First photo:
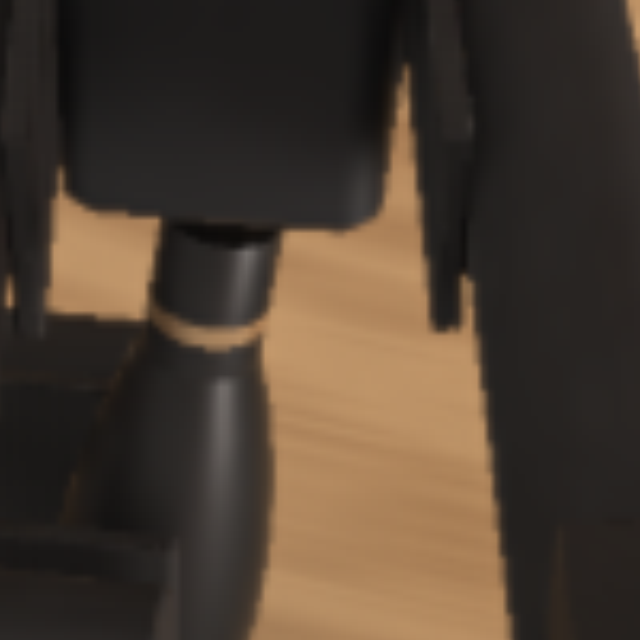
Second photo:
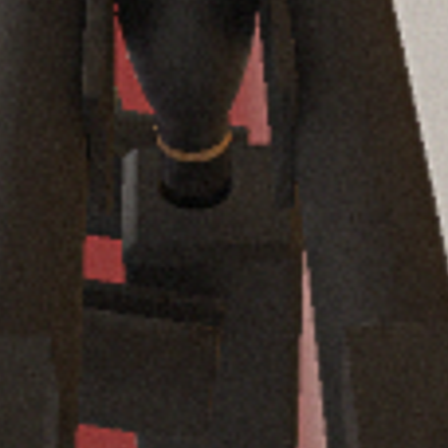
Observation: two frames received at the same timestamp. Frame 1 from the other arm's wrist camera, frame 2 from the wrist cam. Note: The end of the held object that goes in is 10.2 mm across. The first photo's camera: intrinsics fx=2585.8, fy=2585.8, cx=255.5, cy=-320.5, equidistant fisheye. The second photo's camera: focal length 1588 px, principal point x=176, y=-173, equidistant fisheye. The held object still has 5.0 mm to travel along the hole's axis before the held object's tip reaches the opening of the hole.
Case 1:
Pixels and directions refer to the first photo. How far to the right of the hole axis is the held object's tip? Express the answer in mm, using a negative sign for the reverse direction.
-3

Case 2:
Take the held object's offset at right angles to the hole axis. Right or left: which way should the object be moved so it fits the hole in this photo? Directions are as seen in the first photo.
right

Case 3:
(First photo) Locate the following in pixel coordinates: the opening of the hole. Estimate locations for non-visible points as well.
x=257, y=164

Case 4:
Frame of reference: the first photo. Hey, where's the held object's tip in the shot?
x=224, y=213

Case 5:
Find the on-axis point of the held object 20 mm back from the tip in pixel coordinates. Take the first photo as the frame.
x=190, y=402

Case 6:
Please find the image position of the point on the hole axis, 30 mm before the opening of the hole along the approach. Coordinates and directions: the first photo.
x=254, y=453

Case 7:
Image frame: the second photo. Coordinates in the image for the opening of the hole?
x=195, y=184

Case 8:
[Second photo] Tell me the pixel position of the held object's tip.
x=195, y=170

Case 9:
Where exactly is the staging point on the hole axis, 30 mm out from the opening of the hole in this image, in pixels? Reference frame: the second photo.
x=190, y=19

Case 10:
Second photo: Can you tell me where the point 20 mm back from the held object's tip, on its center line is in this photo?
x=190, y=75

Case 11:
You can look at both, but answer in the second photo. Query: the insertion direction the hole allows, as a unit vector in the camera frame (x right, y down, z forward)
[0.03, 0.87, 0.49]

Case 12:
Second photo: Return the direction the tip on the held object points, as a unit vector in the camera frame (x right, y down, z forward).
[0.04, 0.79, 0.61]

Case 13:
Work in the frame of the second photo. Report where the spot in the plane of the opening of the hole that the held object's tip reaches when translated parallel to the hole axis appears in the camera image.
x=196, y=196

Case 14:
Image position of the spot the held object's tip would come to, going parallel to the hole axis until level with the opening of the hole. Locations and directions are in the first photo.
x=224, y=161
